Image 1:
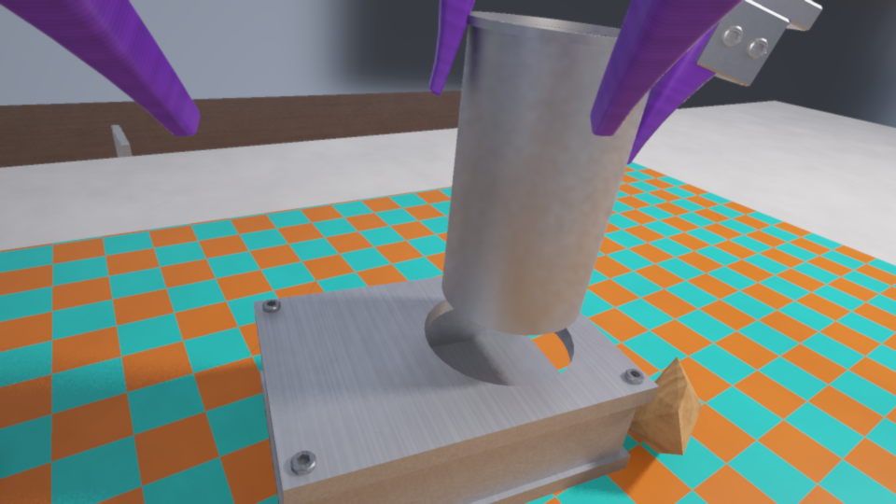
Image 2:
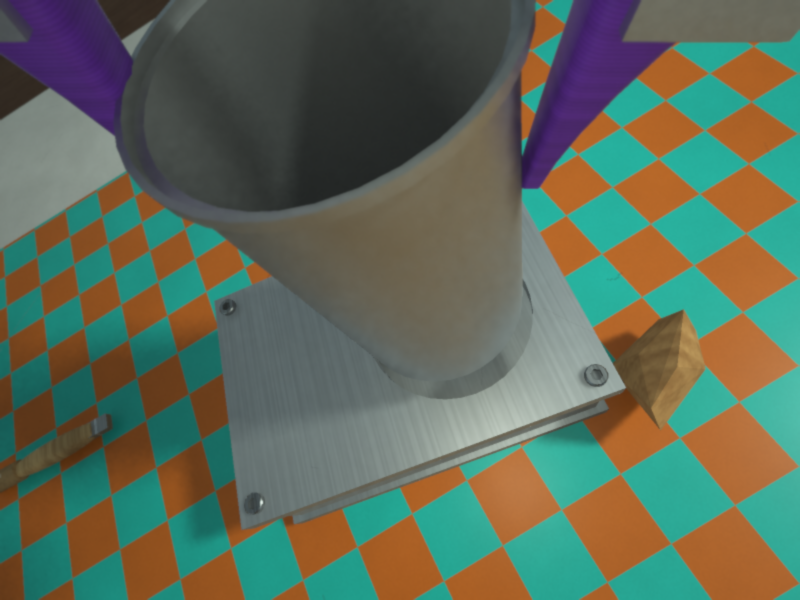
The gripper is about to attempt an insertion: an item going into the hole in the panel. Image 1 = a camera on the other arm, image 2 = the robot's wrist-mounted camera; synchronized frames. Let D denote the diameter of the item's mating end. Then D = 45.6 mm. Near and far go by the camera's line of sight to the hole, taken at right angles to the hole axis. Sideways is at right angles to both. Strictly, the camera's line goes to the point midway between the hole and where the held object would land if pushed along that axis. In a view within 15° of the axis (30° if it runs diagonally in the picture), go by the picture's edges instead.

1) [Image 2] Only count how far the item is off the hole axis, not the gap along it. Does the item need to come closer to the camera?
No.
